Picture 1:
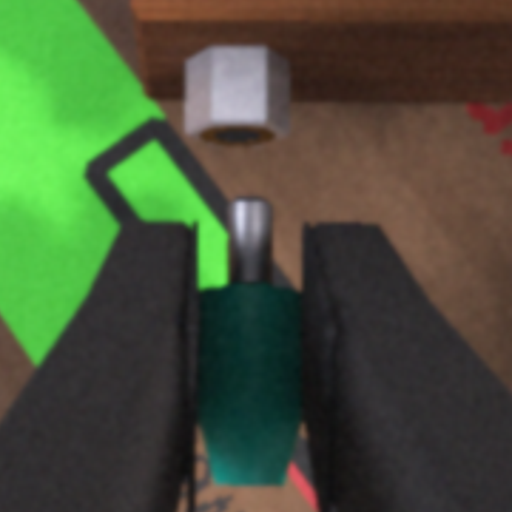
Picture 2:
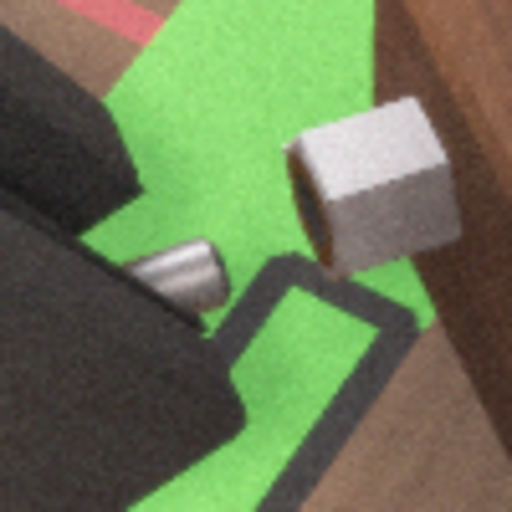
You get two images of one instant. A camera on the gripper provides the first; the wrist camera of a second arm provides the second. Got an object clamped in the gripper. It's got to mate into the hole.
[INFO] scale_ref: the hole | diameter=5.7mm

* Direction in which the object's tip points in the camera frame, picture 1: [0.03, -0.96, 0.27]
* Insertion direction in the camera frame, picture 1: [0.02, -0.95, 0.31]
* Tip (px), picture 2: [222, 267]
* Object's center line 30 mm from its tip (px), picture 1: [249, 459]
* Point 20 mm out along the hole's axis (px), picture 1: [237, 301]
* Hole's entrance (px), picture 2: [310, 210]
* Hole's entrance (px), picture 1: [237, 135]
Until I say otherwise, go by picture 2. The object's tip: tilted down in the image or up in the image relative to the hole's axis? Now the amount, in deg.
Up, 0.9°
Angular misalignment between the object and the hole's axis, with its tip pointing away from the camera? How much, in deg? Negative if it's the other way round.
-1.8
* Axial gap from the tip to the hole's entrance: 8 mm
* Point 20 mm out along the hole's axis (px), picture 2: [51, 297]
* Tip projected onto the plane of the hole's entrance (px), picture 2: [318, 235]
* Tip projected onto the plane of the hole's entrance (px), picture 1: [250, 138]
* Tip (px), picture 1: [250, 199]
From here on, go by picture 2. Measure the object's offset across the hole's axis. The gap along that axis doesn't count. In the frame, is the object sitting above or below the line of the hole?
Below
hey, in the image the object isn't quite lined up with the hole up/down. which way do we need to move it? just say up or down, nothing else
up
